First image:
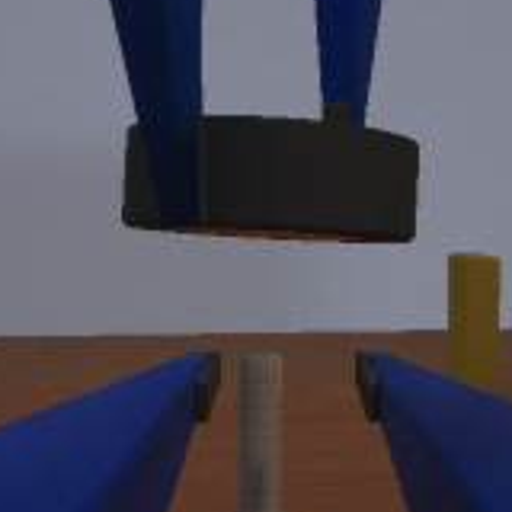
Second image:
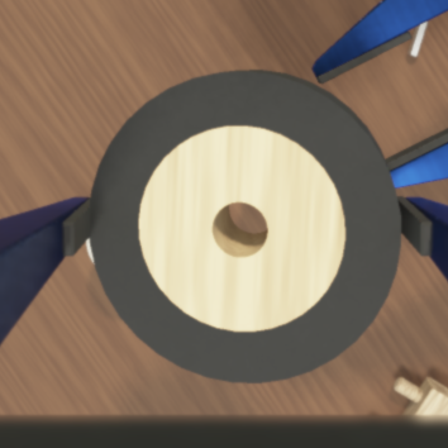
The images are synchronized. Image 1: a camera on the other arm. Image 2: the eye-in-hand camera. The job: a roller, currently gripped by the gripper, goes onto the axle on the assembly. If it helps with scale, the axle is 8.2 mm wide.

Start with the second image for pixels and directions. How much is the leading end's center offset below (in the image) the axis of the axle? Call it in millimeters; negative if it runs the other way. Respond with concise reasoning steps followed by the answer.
Leading end at (253,208), axle at (274,187)
Gap along the axis ≈ 22.8 mm
Pushed straight on, it lands at (257,187)
Its miss has a component of 1.0 px toward the bottom of the picture
Scale that way ≈ 4.27 px/mm
Offset = 1.0 / 4.27 = 0.2 mm
So: +0.2

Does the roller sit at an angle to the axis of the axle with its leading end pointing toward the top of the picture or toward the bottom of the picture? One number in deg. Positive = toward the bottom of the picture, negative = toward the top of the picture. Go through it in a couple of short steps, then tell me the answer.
Leading end at (253,208)
10 mm back along its center line: (246,219)
If it were straight, that would be at (251,220)
The difference has a component of 0.2 px toward the top of the picture
At about 5.28 px/mm, that's 0.2 / 5.28 = 0.0 mm
Its rear end leans asin(0.0 / 10) = 0° that way
So: 0

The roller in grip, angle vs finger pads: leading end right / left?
right

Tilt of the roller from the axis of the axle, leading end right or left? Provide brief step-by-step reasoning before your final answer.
Leading end at (253,208)
10 mm back along its center line: (246,219)
If it were straight, that would be at (251,220)
The difference has a component of 5.4 px left
At about 5.36 px/mm, that's 5.4 / 5.36 = 1.0 mm
Its rear end leans asin(1.0 / 10) = 6° that way, so its leading end points right
So: right

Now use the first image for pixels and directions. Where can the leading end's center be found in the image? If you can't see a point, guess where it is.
(268,234)

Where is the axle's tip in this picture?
(259,355)

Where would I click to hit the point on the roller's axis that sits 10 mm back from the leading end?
(271,183)

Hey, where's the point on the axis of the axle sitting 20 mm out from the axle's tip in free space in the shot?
(259,250)

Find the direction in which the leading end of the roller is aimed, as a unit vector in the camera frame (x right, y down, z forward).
[-0.05, 1.00, -0.01]

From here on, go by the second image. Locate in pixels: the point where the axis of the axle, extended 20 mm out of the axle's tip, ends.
(273,204)

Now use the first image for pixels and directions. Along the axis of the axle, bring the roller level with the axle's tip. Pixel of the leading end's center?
(268,351)

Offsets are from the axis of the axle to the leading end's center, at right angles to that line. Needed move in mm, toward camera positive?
3.6 mm

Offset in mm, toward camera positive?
-3.6 mm

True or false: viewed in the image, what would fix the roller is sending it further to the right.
False

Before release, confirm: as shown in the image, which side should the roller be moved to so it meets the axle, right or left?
Left
